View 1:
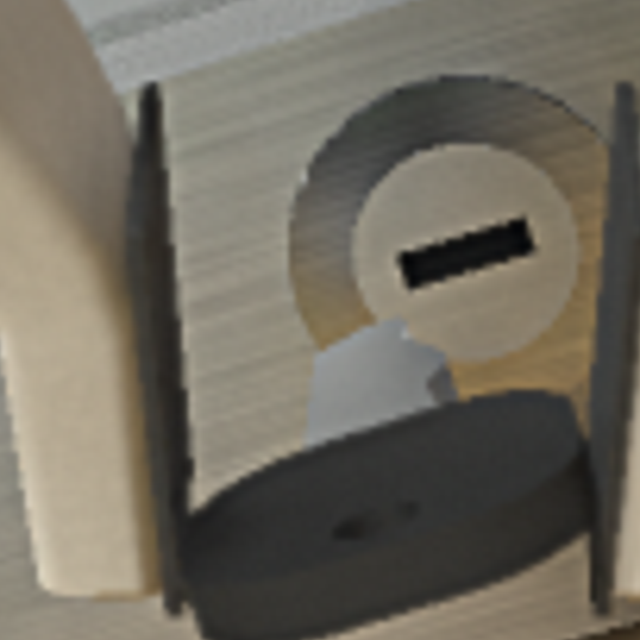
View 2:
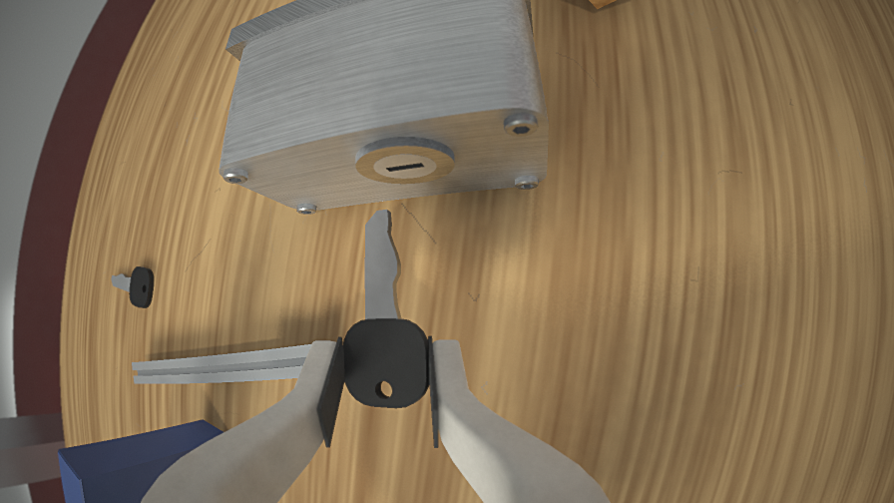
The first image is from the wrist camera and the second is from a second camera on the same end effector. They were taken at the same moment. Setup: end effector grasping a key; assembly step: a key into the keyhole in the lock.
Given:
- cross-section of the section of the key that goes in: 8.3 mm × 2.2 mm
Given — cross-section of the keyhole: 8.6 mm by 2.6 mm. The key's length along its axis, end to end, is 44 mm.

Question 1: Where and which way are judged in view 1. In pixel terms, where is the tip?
[387, 339]

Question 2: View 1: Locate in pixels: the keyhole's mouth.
[466, 253]

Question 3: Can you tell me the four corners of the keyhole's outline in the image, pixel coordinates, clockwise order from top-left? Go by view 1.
[394, 254], [525, 215], [537, 253], [407, 291]

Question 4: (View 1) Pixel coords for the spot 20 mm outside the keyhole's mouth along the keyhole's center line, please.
[480, 328]

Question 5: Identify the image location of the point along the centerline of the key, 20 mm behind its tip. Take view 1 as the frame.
[387, 430]

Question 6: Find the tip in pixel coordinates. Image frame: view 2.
[383, 211]

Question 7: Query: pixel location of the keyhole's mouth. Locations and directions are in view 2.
[405, 167]

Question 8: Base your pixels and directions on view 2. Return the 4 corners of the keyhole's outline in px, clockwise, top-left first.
[385, 167], [421, 162], [424, 166], [389, 171]

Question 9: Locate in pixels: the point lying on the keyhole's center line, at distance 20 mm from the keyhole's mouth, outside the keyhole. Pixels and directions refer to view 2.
[406, 254]

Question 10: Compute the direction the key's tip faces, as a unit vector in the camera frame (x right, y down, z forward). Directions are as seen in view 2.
[-0.03, -0.99, 0.15]

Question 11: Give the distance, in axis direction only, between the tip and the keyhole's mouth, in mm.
9

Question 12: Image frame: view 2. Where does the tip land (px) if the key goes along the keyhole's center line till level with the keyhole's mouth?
[384, 173]

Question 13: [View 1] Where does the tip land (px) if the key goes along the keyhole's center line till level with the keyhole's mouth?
[386, 303]

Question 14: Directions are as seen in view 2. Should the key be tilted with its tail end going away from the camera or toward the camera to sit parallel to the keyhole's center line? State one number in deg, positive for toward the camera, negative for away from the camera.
0

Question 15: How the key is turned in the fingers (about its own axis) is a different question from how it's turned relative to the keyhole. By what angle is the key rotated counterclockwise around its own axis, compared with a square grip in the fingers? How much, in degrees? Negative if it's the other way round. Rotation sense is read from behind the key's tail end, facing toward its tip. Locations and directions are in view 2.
19

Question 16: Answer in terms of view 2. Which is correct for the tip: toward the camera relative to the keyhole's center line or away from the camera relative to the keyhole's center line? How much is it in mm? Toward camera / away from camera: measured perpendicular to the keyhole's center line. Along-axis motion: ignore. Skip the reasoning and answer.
4 mm away

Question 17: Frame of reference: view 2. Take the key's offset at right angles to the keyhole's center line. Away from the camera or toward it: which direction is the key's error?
Away from the camera.

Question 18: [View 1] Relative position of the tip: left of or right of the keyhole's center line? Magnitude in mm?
5 mm left

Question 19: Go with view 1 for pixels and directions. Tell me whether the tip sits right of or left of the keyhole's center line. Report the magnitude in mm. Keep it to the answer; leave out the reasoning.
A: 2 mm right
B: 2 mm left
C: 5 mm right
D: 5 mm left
D
